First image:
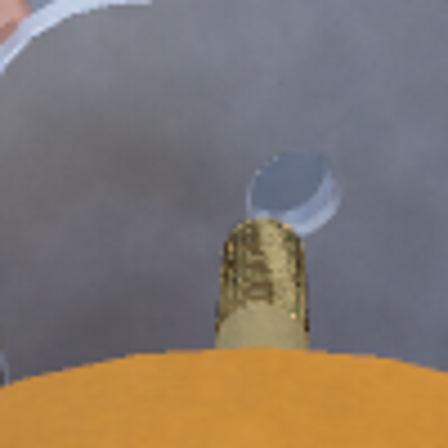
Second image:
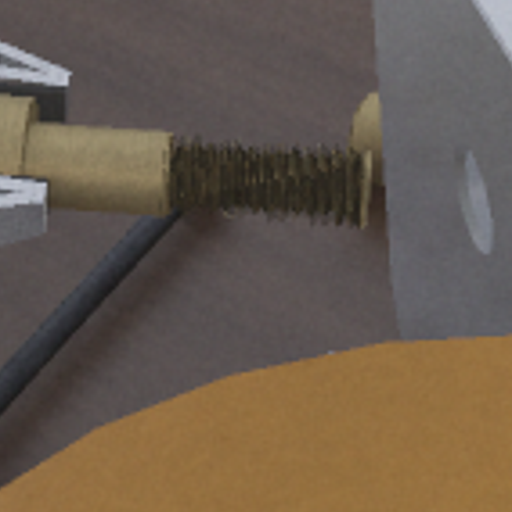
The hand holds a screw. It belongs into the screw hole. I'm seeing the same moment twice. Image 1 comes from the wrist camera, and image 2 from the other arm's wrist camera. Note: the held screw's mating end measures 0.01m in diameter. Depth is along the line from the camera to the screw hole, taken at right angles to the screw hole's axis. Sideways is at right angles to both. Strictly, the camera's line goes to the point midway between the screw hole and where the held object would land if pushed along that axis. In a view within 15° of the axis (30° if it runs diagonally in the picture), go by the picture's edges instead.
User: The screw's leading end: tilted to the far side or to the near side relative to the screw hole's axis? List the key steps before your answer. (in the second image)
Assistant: If it were straight, the screw would be seen about 80° from end-on
It's seen about 86° from end-on
Its rear end leans 86 - 80 = 6° to the far side, so its leading end points to the near side
So: Near side
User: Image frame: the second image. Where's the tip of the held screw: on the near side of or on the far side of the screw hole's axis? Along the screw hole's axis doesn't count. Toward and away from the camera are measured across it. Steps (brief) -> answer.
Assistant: The second image: leading end at (366, 188), screw hole at (473, 198)
The first image: leading end at (263, 252), screw hole at (294, 194)
Let g be the gap along the axis, d the offset away from the second image's camera, and s the offset downward in the second image
s ≈ -4.0 mm
In the second image it looks 11.5 mm out along the axis: 0.97 g + 0.24 d = 11.5
In the first image it looks -6.8 mm across the axis (right is positive): -0.97 d + 0.26 s = -6.8
Solving: g = 10.4 mm, d = 5.9 mm
So: Far side
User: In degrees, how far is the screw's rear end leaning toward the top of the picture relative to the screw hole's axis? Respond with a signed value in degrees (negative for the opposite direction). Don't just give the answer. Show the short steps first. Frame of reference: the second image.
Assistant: Leading end at (366, 188)
30 mm back along its center line: (105, 169)
If it were straight, that would be at (111, 250)
The difference has a component of 80.7 px toward the top of the picture
At about 8.8 px/mm, that's 80.7 / 8.8 = 9.2 mm
Its rear end leans asin(9.2 / 30) = 18° that way, so its leading end points toward the bottom of the picture
So: 18
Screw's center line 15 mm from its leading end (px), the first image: (262, 310)
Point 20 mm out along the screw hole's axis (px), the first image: (345, 282)
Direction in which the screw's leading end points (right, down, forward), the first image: [0.03, -0.43, 0.90]
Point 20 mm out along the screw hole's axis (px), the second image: (301, 240)
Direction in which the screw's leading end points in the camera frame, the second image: [0.99, 0.07, 0.15]
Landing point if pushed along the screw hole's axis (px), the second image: (452, 167)
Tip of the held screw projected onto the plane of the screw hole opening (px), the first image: (240, 208)
